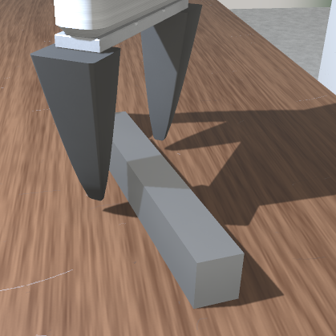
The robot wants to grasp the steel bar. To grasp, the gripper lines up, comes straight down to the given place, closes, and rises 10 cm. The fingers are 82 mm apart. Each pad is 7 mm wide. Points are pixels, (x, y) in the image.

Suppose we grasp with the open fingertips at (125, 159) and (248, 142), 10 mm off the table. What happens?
A finger hits the steel bar on the way in.
